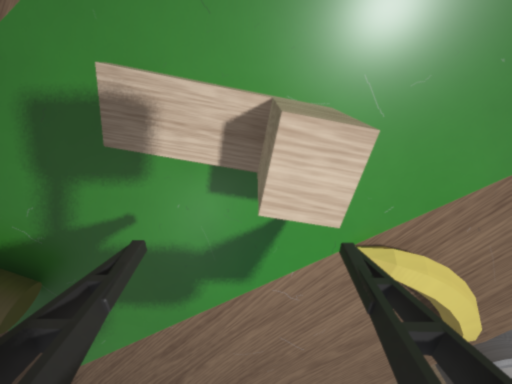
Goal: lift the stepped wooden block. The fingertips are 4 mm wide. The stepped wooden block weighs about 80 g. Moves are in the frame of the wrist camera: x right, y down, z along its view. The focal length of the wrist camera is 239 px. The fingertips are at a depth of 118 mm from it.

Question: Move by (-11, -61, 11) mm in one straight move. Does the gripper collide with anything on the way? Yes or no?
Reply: Yes

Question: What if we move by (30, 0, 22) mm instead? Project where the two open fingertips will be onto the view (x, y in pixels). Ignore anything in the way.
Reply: (215, 236) and (377, 238)

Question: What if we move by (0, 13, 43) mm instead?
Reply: (176, 250) and (317, 252)
